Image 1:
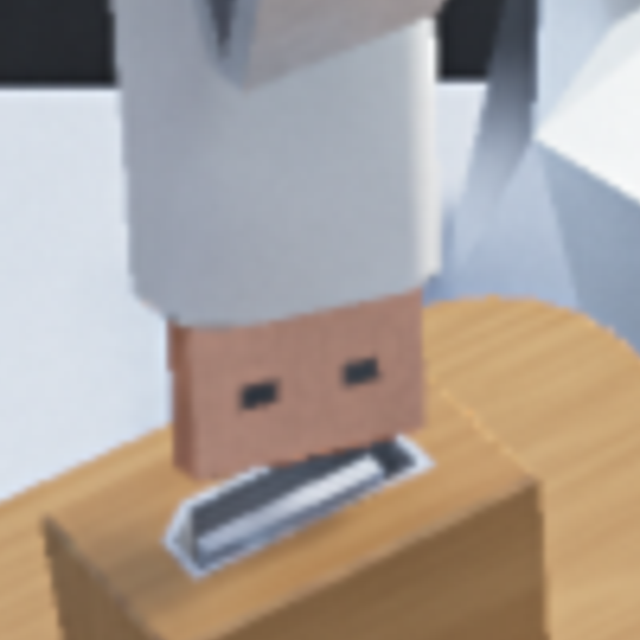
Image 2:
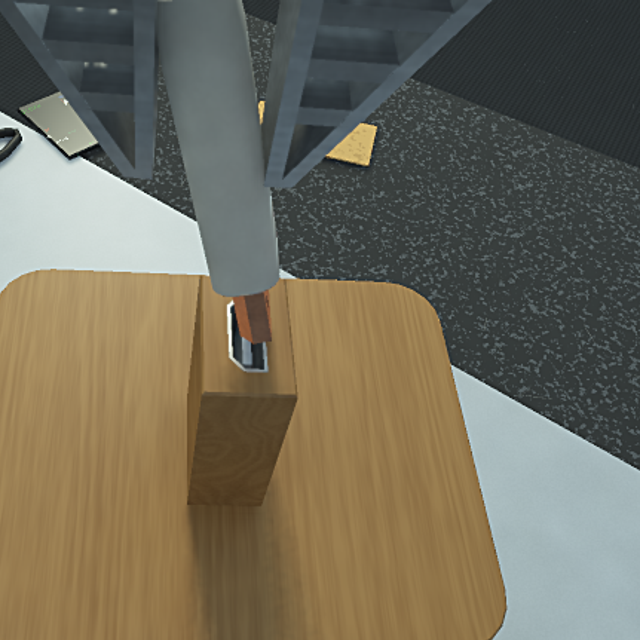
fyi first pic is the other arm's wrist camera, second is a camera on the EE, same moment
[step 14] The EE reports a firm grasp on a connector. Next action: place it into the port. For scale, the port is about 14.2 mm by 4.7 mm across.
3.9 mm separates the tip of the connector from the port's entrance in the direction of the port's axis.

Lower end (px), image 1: (293, 446)
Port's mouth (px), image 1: (289, 493)
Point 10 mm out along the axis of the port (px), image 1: (273, 352)
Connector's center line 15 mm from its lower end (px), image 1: (281, 178)
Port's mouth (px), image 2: (246, 331)
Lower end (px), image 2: (255, 314)
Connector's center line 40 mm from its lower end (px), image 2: (201, 25)
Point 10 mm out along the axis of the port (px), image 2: (255, 286)
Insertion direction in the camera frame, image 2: [-0.06, 0.52, 0.85]
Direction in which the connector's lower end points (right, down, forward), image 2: [0.22, 0.68, 0.70]
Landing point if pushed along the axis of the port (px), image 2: (251, 331)
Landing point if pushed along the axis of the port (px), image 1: (299, 500)
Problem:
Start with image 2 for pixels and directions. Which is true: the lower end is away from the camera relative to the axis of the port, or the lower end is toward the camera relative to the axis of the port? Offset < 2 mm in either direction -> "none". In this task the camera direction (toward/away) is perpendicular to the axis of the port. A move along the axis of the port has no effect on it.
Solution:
none
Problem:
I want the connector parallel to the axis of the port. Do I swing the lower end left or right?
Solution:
Left
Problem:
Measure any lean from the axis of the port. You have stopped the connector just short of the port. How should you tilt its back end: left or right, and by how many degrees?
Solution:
Right, 18°
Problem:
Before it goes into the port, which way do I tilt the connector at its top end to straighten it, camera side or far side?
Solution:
Camera side
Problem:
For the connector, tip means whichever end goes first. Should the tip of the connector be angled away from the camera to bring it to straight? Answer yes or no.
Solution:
yes
